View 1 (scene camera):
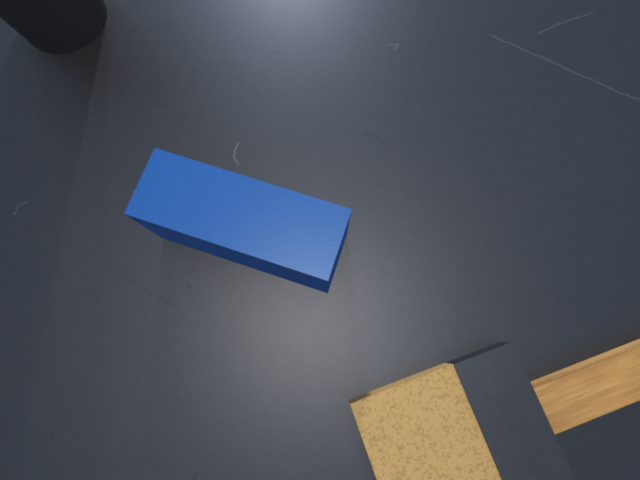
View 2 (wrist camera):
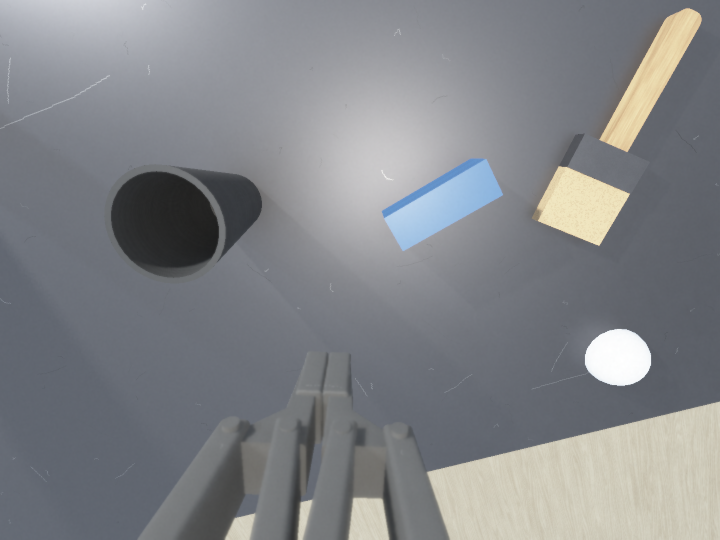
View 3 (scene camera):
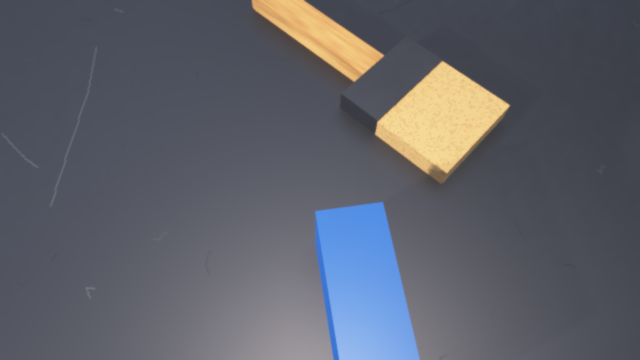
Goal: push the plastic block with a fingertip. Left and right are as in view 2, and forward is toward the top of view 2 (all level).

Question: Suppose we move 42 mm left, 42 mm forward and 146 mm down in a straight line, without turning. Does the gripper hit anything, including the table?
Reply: Yes.
